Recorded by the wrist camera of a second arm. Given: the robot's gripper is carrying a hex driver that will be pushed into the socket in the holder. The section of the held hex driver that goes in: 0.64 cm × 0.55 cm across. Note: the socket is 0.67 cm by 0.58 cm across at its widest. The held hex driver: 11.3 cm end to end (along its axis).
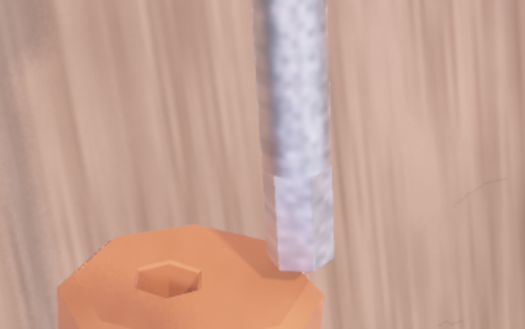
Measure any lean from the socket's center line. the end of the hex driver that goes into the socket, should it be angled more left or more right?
left
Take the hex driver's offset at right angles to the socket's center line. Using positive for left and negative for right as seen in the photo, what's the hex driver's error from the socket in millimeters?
-12.4 mm
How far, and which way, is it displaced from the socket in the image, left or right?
12.4 mm right
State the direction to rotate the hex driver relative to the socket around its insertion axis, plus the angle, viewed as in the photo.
clockwise, 17°
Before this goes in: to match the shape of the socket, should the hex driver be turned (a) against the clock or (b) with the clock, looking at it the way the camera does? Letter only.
b
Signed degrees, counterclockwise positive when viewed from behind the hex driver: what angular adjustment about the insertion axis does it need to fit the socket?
-17
